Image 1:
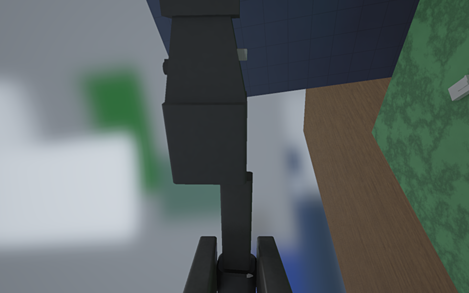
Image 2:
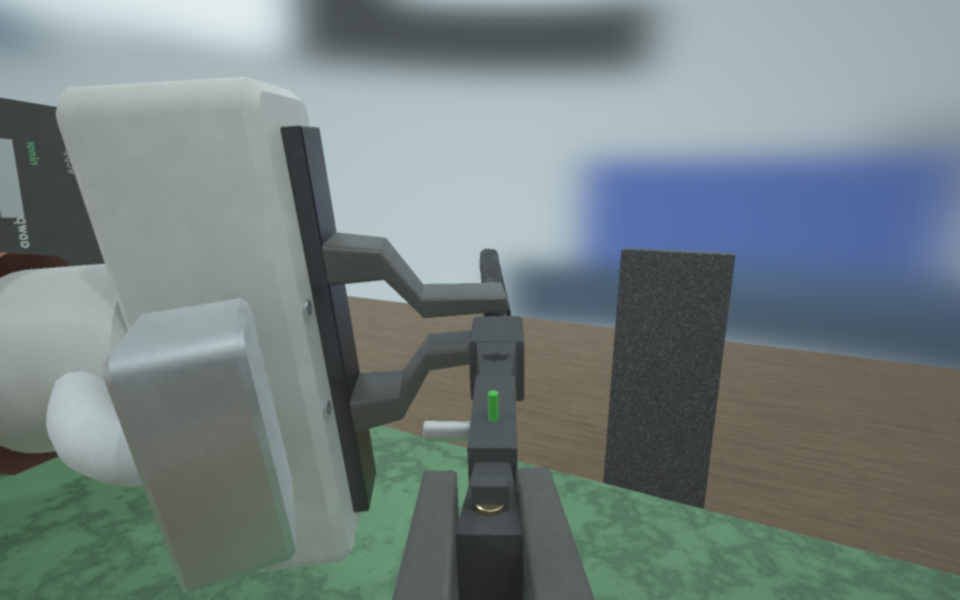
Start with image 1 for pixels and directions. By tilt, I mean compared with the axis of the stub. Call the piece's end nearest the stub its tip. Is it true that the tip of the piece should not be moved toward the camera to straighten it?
No

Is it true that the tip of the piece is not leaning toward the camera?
Yes

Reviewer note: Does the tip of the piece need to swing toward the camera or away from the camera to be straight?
The tip needs to swing 4° toward the camera.

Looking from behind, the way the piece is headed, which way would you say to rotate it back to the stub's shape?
Clockwise.

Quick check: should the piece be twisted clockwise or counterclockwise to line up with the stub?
clockwise

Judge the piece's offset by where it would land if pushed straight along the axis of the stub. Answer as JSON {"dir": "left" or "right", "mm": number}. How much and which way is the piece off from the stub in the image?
{"dir": "left", "mm": 5.9}

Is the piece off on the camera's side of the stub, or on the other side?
the camera's side

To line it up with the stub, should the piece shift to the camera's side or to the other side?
the other side

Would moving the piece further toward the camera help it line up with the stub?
No
